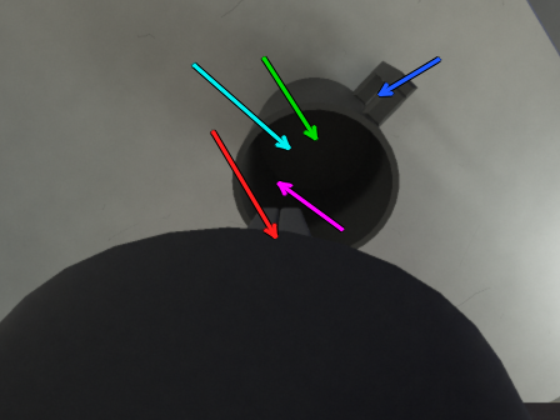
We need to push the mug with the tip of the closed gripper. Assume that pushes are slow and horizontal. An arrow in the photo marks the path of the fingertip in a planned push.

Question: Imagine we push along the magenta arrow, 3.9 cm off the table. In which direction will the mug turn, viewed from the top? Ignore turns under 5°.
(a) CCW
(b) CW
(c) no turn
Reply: b
